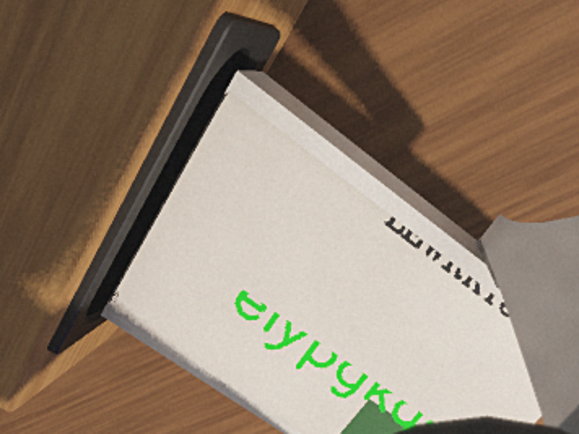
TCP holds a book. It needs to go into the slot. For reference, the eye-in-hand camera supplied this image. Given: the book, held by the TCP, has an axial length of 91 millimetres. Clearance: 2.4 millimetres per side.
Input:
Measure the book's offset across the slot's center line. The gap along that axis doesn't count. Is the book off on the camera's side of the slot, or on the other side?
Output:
the other side

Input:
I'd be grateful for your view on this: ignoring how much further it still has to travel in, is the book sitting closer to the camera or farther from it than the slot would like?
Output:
farther
